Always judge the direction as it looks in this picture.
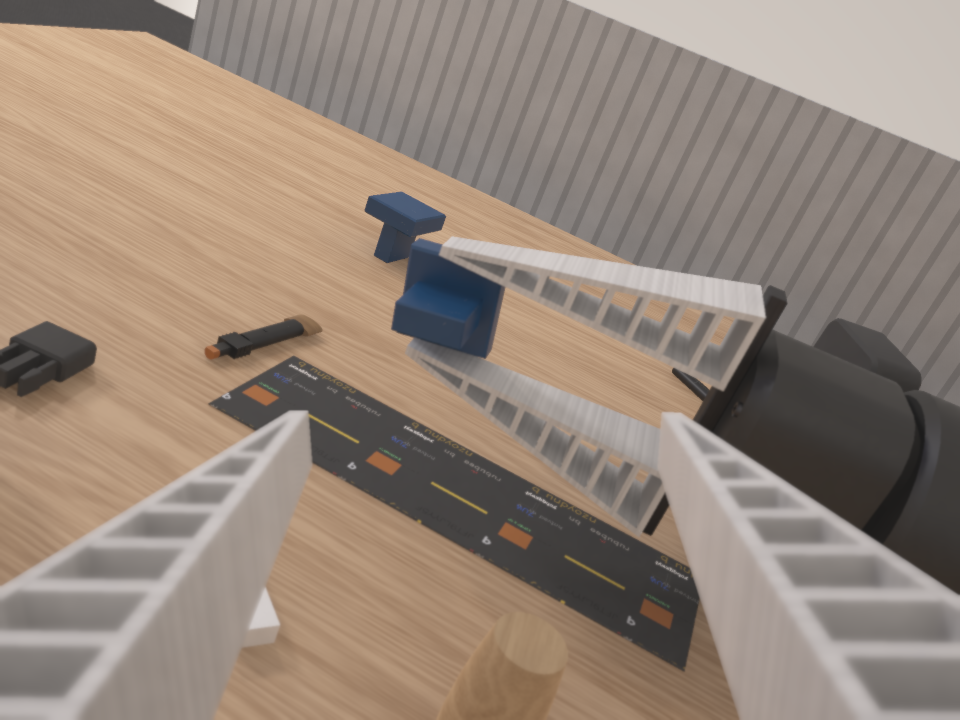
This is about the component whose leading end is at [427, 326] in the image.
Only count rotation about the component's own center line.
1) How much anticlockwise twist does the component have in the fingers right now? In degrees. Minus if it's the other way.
8.8
